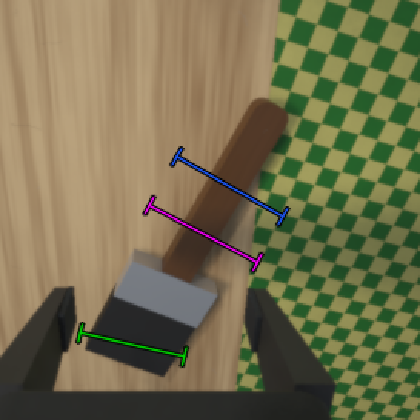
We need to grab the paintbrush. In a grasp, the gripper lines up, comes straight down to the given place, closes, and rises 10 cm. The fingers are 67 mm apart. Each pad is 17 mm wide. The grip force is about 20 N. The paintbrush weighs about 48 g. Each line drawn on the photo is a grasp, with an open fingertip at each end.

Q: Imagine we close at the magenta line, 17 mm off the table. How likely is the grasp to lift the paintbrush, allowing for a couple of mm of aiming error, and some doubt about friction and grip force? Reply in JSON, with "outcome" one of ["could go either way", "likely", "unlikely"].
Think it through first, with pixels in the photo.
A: Open fingertips: [149, 205] and [257, 262]
Way in: clear.
Between the pads: nothing. They close 5 mm short of it.
Answer: {"outcome": "unlikely"}
